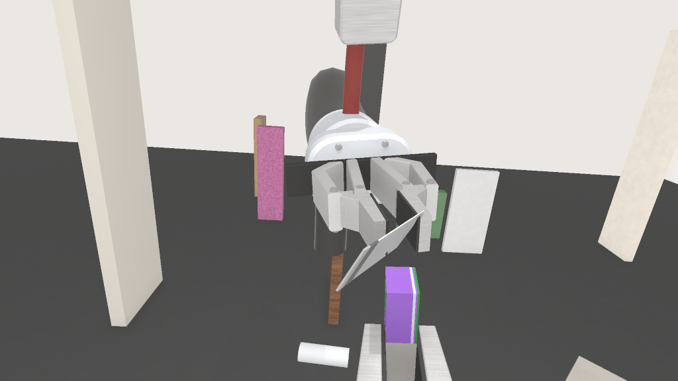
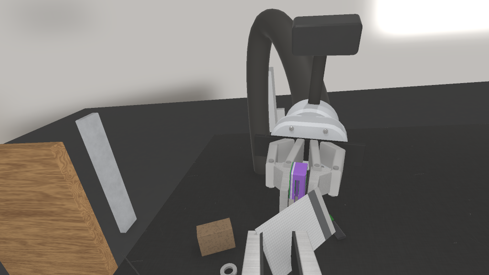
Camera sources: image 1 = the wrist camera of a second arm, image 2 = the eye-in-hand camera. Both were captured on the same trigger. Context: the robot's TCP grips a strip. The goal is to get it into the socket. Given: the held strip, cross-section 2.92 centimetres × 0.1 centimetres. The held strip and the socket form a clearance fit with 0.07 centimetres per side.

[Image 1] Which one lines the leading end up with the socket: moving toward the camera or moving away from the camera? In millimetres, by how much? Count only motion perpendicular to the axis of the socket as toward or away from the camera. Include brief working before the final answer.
Image 1: leading end at (349, 271), socket at (398, 310)
Image 2: leading end at (326, 209), socket at (296, 199)
Let g be the gap along the axis, d the offset away from image 1's camera, and s the offset to the right in image 1
s ≈ -19.6 mm
In image 1 it looks 16.4 mm out along the axis: 0.64 g - 0.76 d - 0.08 s = 16.4
In image 2 it looks 1.5 mm out along the axis: 0.59 g + 0.8 d + 0.09 s = 1.5
Solving: g = 14.9 mm, d = -6.9 mm
Answer: 6.9 mm away
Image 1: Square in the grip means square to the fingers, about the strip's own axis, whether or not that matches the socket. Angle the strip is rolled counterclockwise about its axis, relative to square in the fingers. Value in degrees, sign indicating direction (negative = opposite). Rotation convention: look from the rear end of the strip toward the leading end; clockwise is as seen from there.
32
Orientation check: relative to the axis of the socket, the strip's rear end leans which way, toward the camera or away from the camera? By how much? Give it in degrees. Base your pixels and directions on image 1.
3° away
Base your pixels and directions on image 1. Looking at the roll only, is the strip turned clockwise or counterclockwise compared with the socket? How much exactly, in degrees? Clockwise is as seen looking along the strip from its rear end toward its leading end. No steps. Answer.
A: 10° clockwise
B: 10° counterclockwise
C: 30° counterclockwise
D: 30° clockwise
C
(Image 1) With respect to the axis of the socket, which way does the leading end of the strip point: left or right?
left
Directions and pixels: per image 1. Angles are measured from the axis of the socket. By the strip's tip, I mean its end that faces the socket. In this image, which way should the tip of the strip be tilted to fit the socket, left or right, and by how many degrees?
Right, 34 degrees
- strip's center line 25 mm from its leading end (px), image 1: (382, 248)
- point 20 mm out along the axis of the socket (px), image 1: (395, 279)
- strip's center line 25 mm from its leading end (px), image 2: (299, 230)
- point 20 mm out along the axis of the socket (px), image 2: (292, 218)
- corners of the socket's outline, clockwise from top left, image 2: (295, 180), (299, 180), (296, 217), (293, 217)
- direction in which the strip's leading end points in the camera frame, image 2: [0.76, -0.31, 0.58]
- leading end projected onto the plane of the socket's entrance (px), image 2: (326, 195)
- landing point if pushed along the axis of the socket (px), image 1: (346, 294)
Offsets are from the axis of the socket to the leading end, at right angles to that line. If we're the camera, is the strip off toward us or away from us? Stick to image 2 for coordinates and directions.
toward us
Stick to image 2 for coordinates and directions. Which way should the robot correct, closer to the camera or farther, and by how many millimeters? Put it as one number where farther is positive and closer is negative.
+7.4 mm
